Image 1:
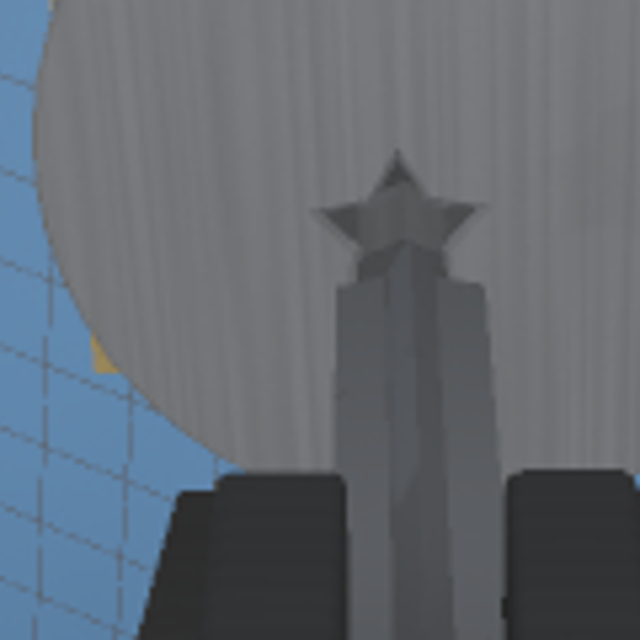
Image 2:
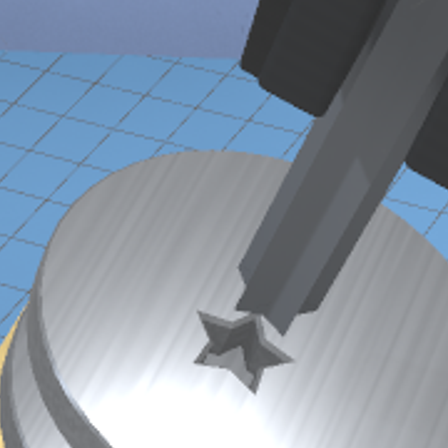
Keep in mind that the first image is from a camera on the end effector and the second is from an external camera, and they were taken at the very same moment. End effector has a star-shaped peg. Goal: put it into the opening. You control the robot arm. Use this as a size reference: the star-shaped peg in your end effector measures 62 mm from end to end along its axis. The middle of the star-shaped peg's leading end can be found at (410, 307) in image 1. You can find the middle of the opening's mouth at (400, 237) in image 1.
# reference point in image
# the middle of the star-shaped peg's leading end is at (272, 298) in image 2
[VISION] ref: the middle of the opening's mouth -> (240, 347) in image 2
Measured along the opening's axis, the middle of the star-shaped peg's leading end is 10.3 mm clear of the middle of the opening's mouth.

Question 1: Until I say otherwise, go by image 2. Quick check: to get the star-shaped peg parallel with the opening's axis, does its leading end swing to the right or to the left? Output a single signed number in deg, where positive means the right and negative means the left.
+1
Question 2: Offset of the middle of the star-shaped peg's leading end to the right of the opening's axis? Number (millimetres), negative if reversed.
+0.7
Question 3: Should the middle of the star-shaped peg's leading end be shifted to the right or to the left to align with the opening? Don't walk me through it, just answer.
left
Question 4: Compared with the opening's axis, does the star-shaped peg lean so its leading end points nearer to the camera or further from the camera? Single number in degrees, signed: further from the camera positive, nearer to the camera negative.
+1
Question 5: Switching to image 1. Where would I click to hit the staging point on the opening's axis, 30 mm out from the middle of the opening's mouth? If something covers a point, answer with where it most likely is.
(399, 451)
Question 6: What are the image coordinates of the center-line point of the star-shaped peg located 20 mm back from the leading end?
(416, 459)
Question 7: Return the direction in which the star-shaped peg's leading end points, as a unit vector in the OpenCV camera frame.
[-0.02, -0.64, 0.77]
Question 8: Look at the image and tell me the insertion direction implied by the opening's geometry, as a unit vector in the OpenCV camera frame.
[0.00, -0.63, 0.78]
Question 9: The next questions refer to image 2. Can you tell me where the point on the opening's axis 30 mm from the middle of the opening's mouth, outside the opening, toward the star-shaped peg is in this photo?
(324, 184)
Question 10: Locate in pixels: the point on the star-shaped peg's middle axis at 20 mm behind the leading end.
(332, 189)
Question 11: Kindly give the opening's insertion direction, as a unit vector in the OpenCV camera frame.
[-0.36, 0.55, 0.75]
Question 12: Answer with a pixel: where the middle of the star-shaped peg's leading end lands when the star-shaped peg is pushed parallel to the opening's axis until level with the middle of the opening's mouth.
(244, 351)
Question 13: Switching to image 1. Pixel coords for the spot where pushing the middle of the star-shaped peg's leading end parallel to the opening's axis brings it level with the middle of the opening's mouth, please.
(410, 239)
